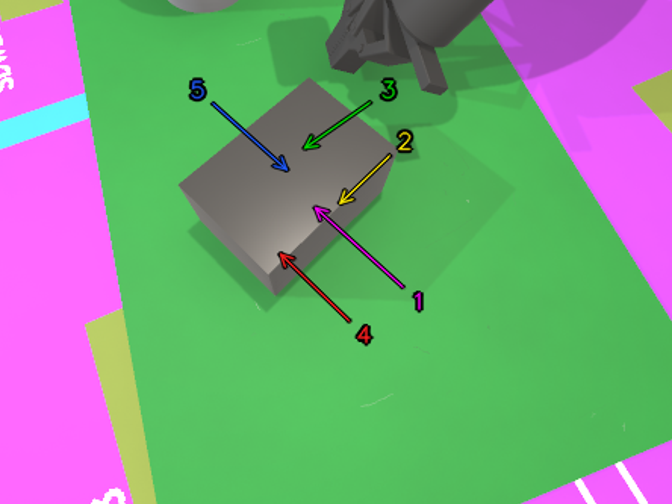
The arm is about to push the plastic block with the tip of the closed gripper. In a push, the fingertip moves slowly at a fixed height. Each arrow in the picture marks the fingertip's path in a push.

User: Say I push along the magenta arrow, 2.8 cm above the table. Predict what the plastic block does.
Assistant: It slides along with almost no turn.
